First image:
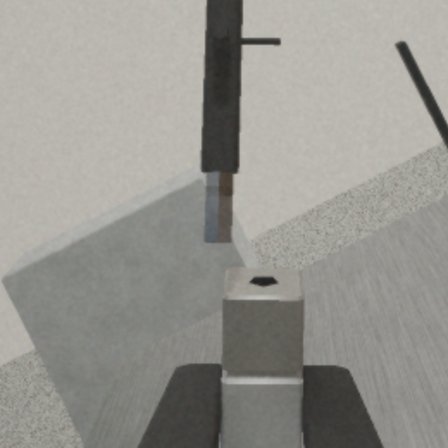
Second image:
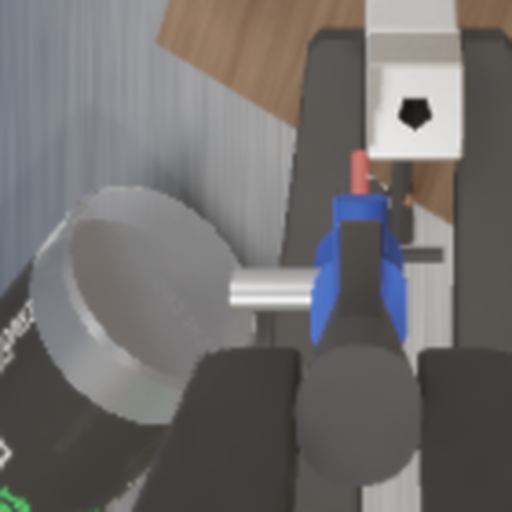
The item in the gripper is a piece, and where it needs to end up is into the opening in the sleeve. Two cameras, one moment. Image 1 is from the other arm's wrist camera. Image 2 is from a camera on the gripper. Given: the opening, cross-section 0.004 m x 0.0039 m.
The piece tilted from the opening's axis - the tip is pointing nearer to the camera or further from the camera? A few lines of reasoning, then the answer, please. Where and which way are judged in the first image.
If it were straight, the piece would be seen about 72° from end-on
It's seen about 88° from end-on
Its back end leans 88 - 72 = 16° further from the camera, so its tip points nearer to the camera
Answer: nearer

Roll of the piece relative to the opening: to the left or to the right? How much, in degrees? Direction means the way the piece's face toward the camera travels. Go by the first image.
Hard to tell from this view: probably between 15° left and 13° right. I'd look again from closer, or from another side.

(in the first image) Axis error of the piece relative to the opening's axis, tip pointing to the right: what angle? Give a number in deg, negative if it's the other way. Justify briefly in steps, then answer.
Tip at x=218, y=242
20 mm back along its center line: x=222, y=83
If it were straight, that would be at x=220, y=83
The difference has a component of 1.4 px to the right
At about 7.81 px/mm, that's 1.4 / 7.81 = 0.2 mm
Its back end leans asin(0.2 / 20) = 1° that way, so its tip points to the left
Answer: -1

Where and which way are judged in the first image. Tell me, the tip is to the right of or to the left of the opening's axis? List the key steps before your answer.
Tip at x=218, y=242, opening at x=263, y=281
Gap along the axis ≈ 7.5 mm
Pushed straight in, it lands at x=217, y=301
Its miss has a component of 46.0 px to the left
Scale that way ≈ 7.71 px/mm
Offset = 46.0 / 7.71 = 6.0 mm
Answer: left

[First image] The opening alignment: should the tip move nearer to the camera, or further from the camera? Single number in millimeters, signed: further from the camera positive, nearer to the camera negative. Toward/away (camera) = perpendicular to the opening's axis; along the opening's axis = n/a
6.8
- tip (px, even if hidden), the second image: x=359, y=206
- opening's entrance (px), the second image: x=414, y=112
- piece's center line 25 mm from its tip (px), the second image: x=359, y=253
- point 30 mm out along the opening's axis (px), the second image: x=423, y=245
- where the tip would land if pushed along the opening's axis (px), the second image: x=360, y=175

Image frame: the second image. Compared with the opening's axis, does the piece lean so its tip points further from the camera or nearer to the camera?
further

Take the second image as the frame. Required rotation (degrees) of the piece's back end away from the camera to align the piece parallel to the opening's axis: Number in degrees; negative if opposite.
16
